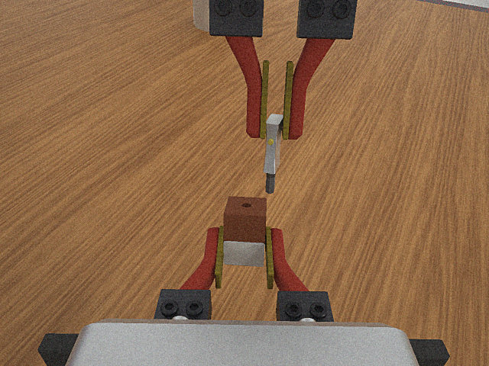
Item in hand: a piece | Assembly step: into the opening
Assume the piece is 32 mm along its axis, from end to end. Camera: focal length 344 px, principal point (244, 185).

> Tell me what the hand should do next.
Swing the piece's rear end 9° farther from the camera, pivoting on its tip. Turn it 12° counterclockwise, as seen from its rear end. Shift the piece 9.5 mm left and 1.9 mm closer to the camera. Then push it straight in.
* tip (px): (269, 191)
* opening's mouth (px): (246, 205)
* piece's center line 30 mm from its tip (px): (274, 123)
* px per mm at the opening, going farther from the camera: 1.0
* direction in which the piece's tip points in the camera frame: [-0.02, 0.85, 0.52]
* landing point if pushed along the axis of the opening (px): (269, 204)
